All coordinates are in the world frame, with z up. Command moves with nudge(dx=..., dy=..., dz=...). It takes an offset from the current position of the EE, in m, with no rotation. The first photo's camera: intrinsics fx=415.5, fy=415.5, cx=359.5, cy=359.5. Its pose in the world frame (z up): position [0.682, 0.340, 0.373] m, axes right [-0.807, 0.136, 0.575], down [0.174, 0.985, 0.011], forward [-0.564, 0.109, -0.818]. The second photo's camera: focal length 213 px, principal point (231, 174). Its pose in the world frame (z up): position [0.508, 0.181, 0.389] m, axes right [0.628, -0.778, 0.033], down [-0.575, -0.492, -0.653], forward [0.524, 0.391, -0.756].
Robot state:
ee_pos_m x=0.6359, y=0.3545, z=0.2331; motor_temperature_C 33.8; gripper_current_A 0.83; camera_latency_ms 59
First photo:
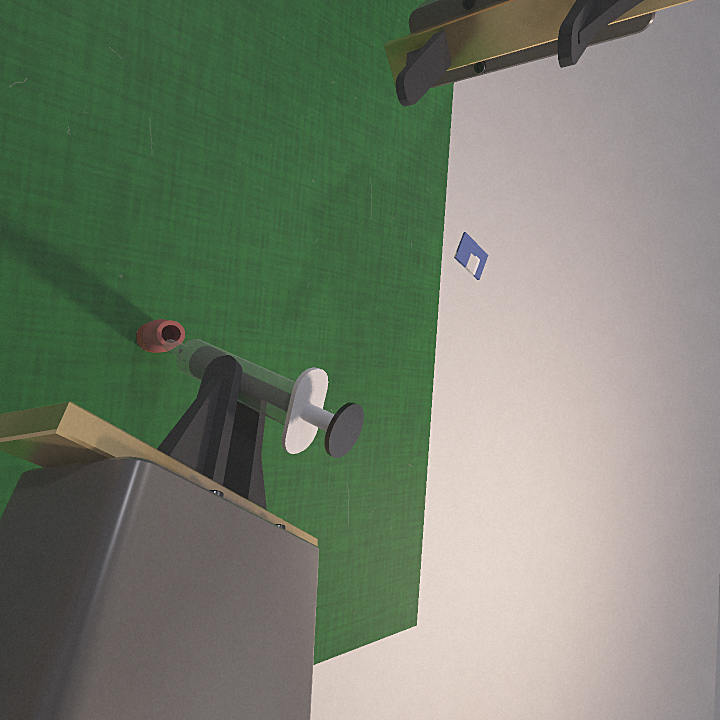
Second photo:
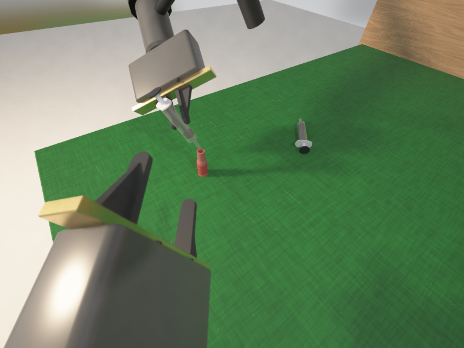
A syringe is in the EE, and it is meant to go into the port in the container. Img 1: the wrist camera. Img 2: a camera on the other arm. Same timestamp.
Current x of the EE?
0.6359 m

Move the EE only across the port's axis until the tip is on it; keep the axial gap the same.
nudge(dx=-0.0021, dy=-0.0042, dz=0.0000)
